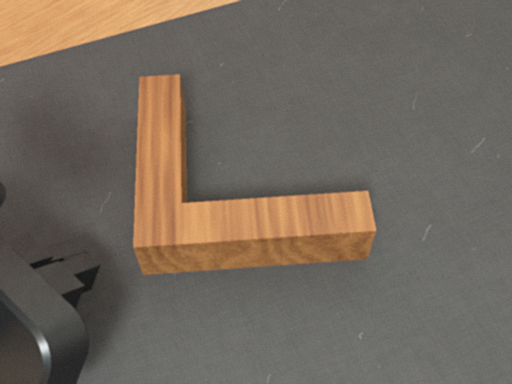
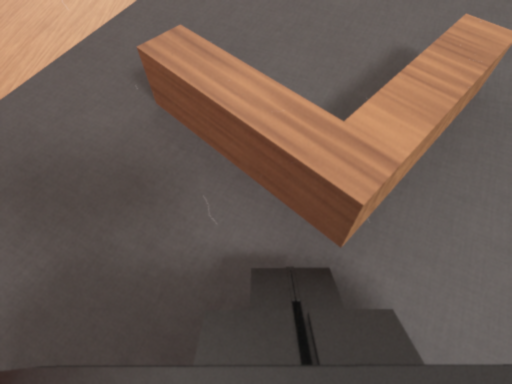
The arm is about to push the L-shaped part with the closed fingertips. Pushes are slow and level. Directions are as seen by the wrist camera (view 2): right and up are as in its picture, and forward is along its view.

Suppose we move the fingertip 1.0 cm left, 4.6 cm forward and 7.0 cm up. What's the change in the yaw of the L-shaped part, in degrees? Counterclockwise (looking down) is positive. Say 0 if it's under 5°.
-16

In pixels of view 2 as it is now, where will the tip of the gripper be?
(257, 114)
